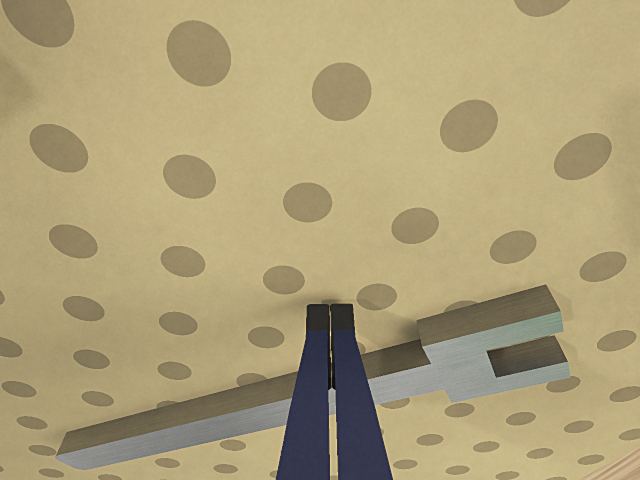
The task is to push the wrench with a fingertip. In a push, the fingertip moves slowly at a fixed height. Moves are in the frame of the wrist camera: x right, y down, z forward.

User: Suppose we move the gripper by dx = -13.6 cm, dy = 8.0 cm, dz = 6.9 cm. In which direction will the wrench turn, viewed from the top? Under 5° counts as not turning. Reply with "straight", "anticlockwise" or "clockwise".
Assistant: straight
